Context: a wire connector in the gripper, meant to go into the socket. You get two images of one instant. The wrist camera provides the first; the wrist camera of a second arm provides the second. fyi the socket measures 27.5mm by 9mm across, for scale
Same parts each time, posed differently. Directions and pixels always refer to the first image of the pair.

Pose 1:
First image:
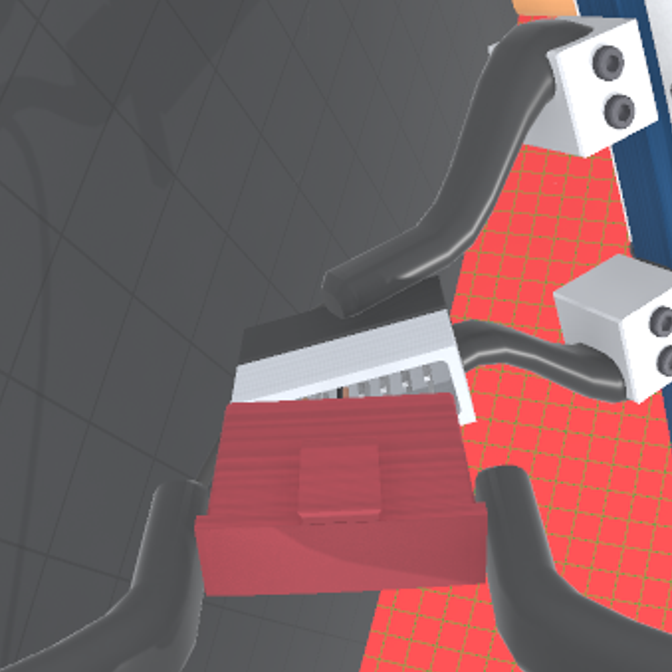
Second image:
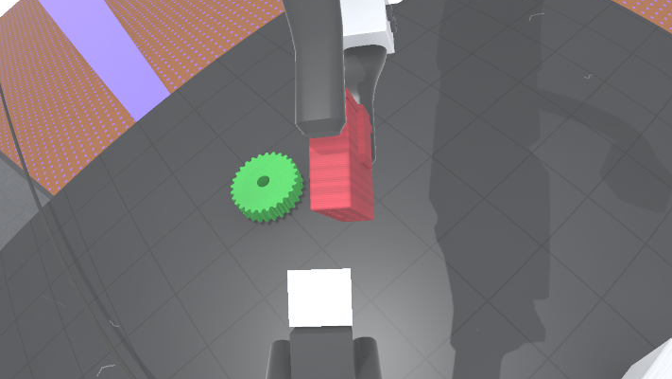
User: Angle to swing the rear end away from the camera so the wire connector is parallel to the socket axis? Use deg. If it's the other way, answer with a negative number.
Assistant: 0
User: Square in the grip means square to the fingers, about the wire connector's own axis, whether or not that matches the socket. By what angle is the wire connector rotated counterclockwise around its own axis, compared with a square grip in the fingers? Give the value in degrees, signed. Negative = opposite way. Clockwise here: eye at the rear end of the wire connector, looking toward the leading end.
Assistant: 0
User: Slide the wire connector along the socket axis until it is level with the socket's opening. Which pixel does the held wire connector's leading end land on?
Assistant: (340, 378)
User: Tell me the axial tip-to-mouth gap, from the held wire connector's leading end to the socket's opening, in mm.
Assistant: 11.8

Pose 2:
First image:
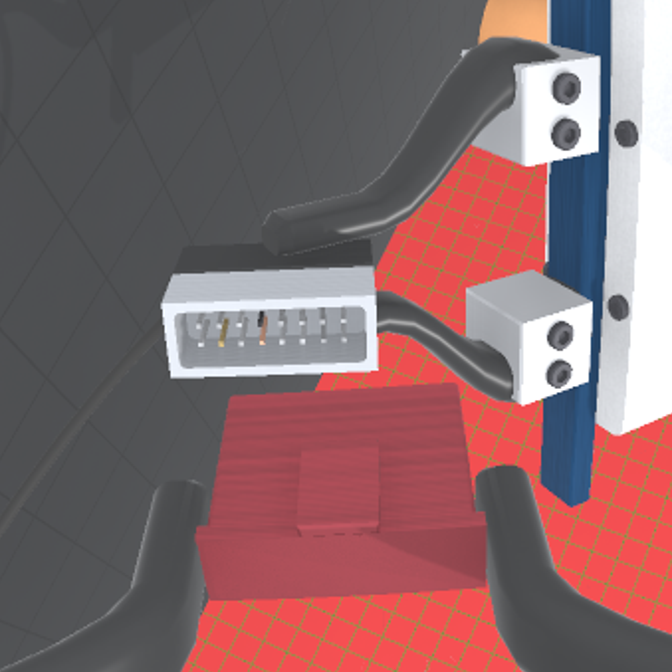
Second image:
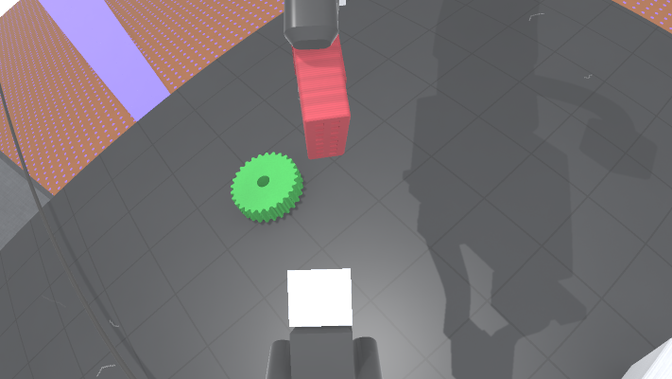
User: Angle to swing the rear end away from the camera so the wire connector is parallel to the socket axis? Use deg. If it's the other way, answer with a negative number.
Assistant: -7
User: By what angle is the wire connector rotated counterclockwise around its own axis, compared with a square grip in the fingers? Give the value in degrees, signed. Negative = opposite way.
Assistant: 2
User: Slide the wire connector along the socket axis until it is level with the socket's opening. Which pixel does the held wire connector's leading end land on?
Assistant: (343, 321)
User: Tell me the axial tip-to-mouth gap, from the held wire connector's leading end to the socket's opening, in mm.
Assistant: 26.4
